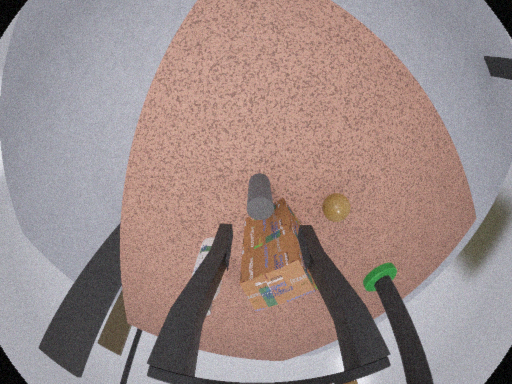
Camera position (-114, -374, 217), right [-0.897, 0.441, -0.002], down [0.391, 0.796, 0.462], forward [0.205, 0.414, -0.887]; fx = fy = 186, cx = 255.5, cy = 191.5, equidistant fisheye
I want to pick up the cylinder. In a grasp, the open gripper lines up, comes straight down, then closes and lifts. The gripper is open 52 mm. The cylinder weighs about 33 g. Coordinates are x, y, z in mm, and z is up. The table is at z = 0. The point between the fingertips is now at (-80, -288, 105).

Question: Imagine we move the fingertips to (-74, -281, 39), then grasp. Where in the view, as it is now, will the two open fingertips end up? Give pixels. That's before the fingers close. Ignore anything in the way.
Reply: (236, 198) and (283, 199)

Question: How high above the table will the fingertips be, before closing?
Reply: 39 mm

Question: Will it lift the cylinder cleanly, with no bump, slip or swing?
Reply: Yes

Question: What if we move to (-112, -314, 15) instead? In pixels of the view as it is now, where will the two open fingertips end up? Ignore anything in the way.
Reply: (255, 151) and (300, 153)

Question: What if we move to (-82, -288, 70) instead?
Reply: (238, 206) and (293, 207)

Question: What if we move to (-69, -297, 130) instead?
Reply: (208, 249) and (285, 251)

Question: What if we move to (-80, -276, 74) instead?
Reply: (242, 218) and (296, 219)
